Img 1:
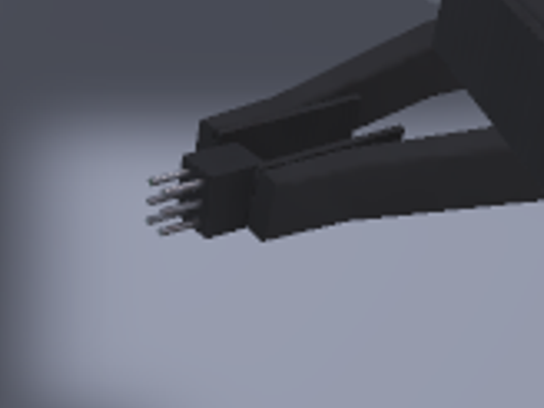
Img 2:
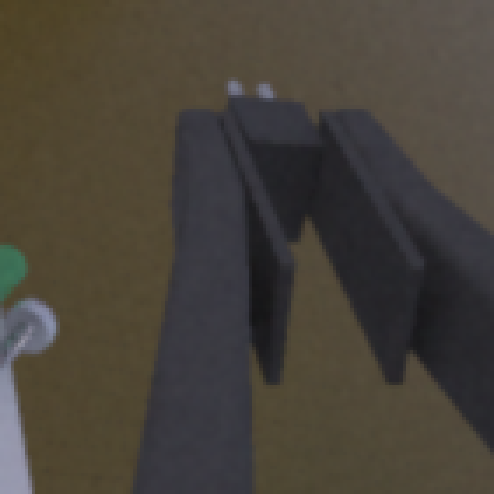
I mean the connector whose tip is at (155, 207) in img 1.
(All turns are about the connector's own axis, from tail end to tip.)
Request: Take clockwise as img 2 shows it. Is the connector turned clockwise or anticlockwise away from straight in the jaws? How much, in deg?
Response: 6.7° clockwise
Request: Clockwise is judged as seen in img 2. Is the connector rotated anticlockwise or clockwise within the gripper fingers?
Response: clockwise
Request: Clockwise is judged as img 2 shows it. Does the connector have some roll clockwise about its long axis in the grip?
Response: yes
